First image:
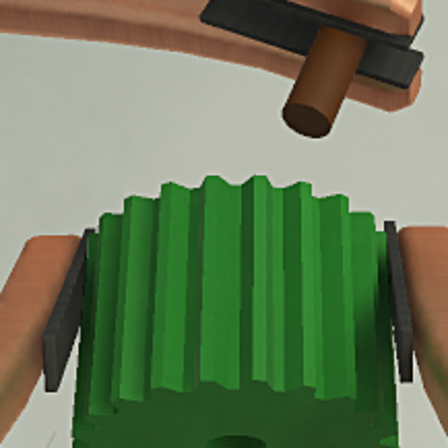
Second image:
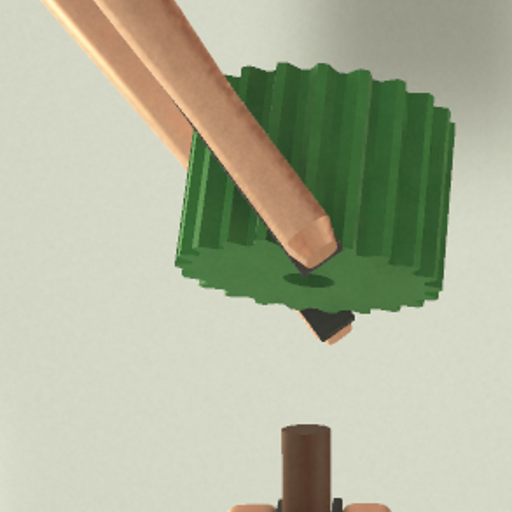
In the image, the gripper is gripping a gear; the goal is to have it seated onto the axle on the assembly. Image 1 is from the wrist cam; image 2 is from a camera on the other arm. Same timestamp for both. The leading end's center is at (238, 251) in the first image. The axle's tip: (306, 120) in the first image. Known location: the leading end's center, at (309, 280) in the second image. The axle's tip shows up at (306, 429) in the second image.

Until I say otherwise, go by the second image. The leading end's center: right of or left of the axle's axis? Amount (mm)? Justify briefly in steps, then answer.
Leading end at (309, 280), axle at (306, 429)
Gap along the axis ≈ 16.3 mm
Pushed straight on, it lands at (309, 431)
Its miss has a component of 3.7 px right
Scale that way ≈ 9.23 px/mm
Offset = 3.7 / 9.23 = 0.4 mm
Final answer: 0.4 mm right
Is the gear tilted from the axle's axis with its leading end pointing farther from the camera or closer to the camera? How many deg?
20° closer
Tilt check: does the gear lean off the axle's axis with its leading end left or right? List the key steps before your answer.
Leading end at (309, 280)
10 mm back along its center line: (318, 192)
If it were straight, that would be at (308, 186)
The difference has a component of 10.4 px right
At about 9.27 px/mm, that's 10.4 / 9.27 = 1.1 mm
Its tail end leans asin(1.1 / 10) = 6° that way, so its leading end points left
Final answer: Left
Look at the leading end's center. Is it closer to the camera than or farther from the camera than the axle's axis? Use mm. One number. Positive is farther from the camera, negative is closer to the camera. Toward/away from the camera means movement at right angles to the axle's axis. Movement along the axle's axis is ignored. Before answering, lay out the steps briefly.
The second image: leading end at (309, 280), axle at (306, 429)
The first image: leading end at (238, 251), axle at (306, 120)
Let g be the gap along the axis, d the offset away from the second image's camera, and s the offset to the right in the second image
s ≈ 0.4 mm
In the second image it looks 15.7 mm out along the axis: 0.98 g + 0.21 d = 15.7
In the first image it looks -0.9 mm across the axis (right is positive): 0.94 d + 0.34 s = -0.9
Solving: g = 16.3 mm, d = -1.1 mm
Final answer: -1.1
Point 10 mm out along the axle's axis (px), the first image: (271, 199)
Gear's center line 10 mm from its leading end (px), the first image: (237, 351)
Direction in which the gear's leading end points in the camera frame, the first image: [-0.02, -0.76, 0.65]
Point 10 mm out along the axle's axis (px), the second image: (305, 337)
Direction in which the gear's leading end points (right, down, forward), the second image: [-0.09, 0.96, -0.28]
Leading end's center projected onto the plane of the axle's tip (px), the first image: (296, 121)
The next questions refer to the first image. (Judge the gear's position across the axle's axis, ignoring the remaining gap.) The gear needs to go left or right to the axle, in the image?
Right
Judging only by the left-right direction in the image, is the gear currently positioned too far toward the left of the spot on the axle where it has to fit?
Yes
